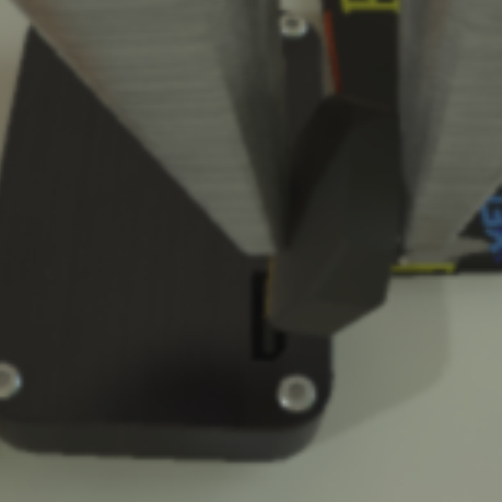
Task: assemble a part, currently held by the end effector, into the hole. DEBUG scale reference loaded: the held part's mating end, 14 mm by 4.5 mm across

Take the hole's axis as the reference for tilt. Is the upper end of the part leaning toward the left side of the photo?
No

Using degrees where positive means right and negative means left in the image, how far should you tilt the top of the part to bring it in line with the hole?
-11°

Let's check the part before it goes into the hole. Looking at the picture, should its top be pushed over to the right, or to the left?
Left

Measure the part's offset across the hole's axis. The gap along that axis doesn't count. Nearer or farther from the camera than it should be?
nearer

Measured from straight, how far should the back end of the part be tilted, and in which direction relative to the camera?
13°, away from the camera

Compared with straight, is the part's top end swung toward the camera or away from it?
The top end is swung toward the camera.
